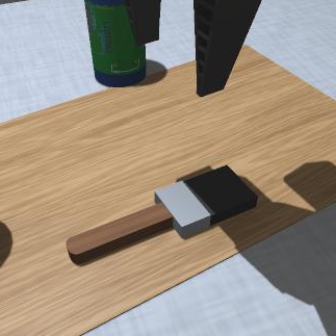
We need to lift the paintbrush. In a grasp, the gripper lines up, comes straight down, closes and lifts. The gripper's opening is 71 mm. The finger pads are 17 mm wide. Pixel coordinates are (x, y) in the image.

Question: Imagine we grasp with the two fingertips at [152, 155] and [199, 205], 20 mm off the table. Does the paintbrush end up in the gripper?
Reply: No
